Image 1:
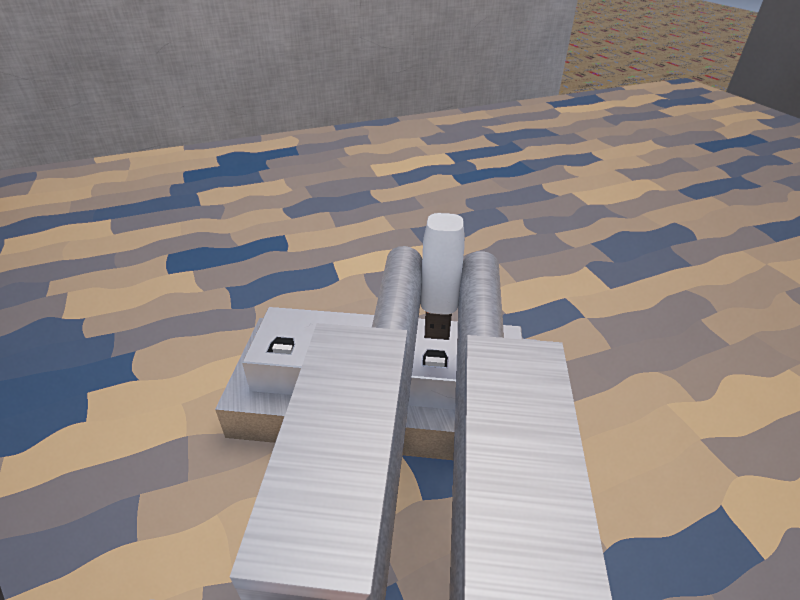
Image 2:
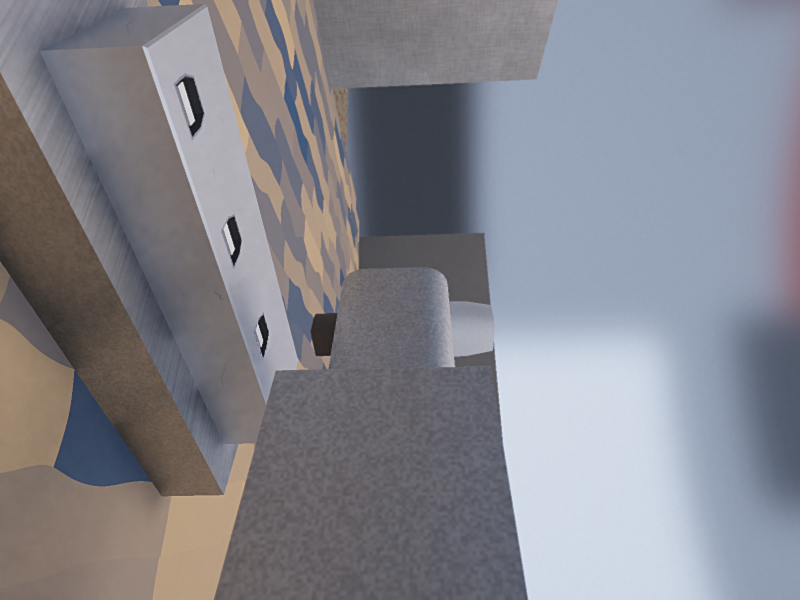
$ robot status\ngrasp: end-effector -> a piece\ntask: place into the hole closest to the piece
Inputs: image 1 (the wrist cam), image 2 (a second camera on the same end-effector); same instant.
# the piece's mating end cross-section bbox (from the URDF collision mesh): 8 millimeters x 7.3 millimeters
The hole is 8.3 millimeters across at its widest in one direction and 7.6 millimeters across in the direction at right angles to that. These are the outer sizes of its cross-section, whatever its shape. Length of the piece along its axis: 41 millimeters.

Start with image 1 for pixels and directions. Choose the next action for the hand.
It's lined up and straight, so guide it straight in.
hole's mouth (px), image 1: (435, 358)
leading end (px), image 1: (437, 331)
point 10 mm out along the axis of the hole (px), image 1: (436, 336)
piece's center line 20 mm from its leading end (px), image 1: (440, 282)
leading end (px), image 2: (314, 333)
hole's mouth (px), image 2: (262, 334)
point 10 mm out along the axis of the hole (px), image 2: (305, 332)
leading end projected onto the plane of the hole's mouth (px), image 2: (262, 334)
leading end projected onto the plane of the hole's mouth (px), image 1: (435, 358)
